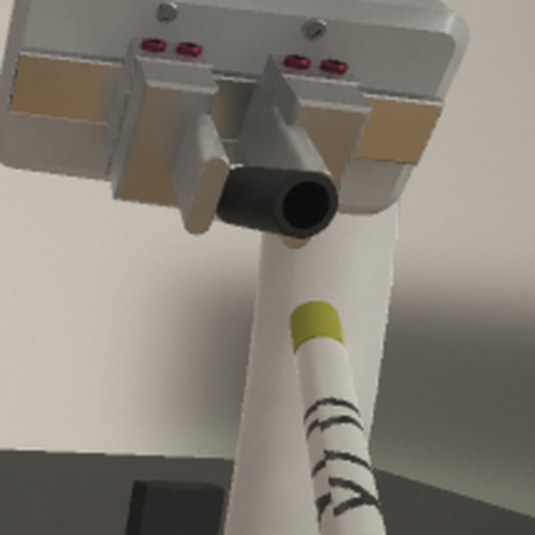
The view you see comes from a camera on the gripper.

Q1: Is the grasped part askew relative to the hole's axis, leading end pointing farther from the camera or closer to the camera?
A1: farther
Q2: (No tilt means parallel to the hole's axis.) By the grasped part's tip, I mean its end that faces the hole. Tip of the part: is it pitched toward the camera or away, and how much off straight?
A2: Away, 14°
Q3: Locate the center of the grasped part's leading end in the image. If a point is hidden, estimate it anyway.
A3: [313, 317]
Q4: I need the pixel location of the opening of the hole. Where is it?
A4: [306, 205]
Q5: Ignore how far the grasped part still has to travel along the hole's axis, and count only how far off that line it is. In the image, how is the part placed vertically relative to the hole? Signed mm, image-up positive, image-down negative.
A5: -19.2 mm
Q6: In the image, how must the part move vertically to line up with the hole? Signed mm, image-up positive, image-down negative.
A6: +19.2 mm
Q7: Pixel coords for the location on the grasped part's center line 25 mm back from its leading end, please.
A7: [326, 391]
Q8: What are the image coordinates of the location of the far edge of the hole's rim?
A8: [328, 210]
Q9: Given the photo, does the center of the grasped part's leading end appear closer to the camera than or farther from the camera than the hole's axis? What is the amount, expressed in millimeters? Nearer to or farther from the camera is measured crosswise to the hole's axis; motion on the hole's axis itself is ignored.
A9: 7.0 mm farther
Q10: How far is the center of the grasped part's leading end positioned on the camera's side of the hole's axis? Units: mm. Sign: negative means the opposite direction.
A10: -7.0
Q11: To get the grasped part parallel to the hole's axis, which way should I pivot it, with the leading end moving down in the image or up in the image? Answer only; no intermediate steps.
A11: down
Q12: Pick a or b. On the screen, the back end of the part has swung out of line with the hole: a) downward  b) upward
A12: a
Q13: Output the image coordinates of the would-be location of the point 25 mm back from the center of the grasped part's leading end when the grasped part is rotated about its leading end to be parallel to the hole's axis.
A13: [391, 344]
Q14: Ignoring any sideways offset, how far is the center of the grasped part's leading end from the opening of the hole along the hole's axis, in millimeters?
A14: 3.6 mm
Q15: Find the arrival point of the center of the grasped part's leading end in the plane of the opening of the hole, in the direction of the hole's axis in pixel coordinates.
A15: [303, 313]
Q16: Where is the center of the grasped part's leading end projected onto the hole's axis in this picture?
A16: [315, 206]
